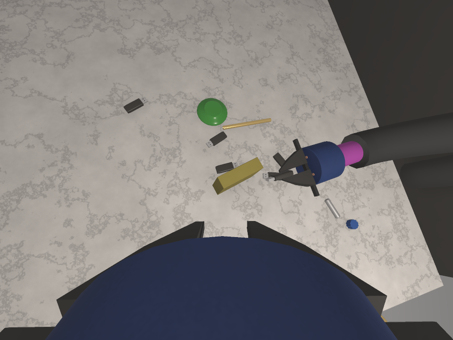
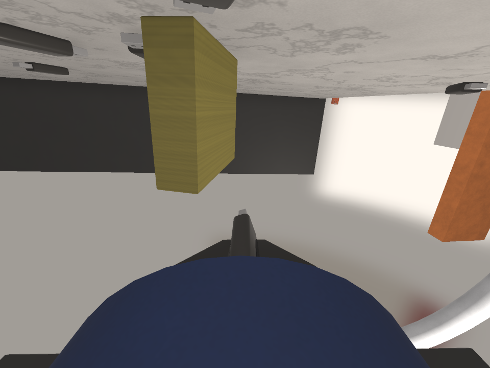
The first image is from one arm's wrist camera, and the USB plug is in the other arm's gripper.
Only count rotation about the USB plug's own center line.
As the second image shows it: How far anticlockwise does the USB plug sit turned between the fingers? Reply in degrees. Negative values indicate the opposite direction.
+18
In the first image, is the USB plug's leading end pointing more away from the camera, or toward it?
toward
